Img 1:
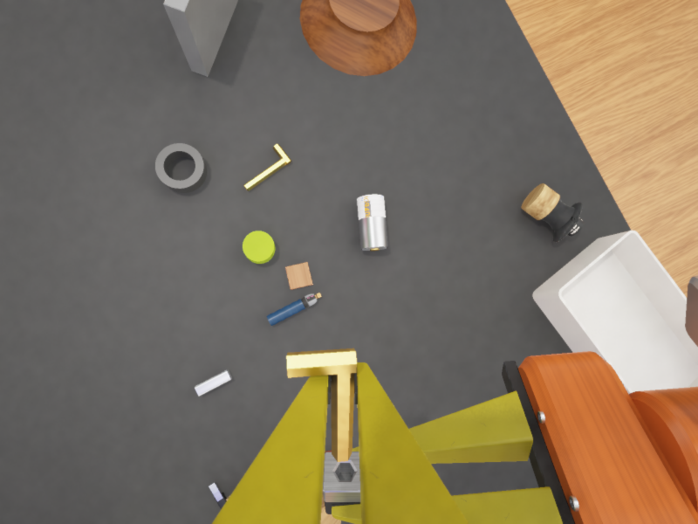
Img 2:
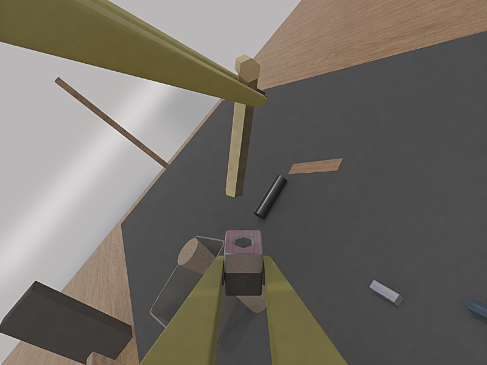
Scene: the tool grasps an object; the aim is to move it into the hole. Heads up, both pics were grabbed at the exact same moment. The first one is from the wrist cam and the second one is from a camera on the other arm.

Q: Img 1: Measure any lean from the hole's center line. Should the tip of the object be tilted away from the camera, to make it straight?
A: Yes

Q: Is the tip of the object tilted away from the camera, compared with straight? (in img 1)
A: No

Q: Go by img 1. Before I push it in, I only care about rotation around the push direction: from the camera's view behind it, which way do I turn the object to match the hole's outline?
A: Clockwise

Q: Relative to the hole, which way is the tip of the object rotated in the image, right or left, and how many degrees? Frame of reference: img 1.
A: Left, 2 degrees

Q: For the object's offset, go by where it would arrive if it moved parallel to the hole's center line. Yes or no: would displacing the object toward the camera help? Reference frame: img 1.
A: No

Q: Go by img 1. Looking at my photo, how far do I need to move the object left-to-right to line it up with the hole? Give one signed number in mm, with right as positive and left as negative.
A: +0.9 mm

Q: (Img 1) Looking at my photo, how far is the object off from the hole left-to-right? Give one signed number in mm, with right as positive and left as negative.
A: -0.9 mm
